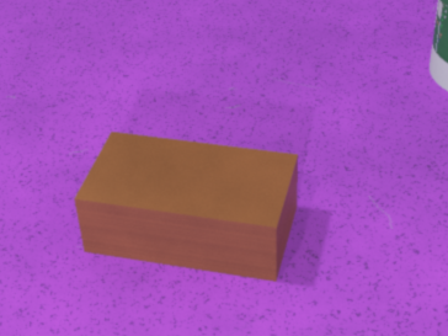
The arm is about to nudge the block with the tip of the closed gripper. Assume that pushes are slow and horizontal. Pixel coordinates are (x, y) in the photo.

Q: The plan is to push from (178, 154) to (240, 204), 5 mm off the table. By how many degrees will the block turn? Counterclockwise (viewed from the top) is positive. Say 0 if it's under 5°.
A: -20
